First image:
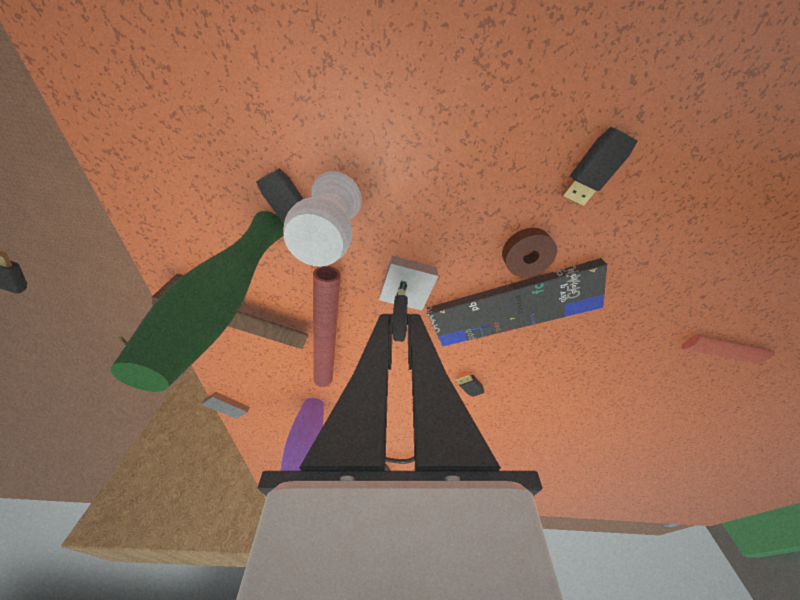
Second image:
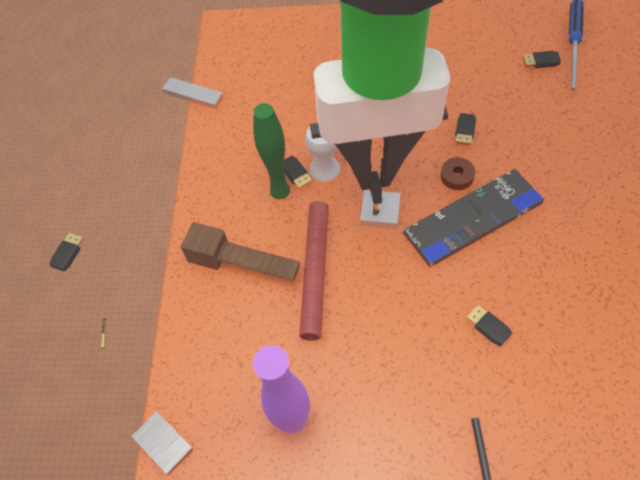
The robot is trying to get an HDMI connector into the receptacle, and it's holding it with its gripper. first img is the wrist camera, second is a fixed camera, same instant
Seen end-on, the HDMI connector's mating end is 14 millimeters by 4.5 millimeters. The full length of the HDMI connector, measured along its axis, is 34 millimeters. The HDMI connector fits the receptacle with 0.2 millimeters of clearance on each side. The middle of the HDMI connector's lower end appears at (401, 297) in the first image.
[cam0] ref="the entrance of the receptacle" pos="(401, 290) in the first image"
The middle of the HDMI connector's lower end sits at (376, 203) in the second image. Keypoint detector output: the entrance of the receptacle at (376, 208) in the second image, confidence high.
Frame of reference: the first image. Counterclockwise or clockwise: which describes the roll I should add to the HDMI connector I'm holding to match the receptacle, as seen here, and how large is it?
Clockwise, 17°.

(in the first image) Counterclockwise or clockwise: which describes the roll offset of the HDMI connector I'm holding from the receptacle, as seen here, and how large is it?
Counterclockwise, 17°.
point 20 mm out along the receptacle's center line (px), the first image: (401, 310)
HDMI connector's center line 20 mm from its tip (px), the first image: (400, 316)
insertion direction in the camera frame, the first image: [0.02, -0.65, 0.76]
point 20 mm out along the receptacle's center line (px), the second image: (376, 195)
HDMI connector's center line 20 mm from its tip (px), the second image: (375, 188)
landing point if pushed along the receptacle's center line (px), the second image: (376, 208)
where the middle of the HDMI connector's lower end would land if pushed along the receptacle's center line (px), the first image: (401, 290)

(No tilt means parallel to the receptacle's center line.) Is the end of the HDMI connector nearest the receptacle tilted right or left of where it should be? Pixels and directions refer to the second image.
right

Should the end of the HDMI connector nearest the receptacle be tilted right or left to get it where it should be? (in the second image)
left

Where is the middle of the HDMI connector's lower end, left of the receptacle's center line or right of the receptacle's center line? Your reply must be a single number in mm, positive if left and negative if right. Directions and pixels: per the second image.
0.0

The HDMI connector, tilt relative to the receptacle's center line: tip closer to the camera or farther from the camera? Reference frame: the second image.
closer

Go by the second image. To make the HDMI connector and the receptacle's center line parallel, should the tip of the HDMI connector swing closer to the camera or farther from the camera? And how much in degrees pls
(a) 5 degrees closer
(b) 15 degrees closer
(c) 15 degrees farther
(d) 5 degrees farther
d
